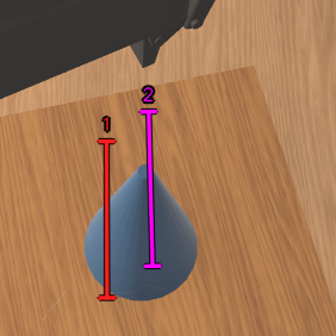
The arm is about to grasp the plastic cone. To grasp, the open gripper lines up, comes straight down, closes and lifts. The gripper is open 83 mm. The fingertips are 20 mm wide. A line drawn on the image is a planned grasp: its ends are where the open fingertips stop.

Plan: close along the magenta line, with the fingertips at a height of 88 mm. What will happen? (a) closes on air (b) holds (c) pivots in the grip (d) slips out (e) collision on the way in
b
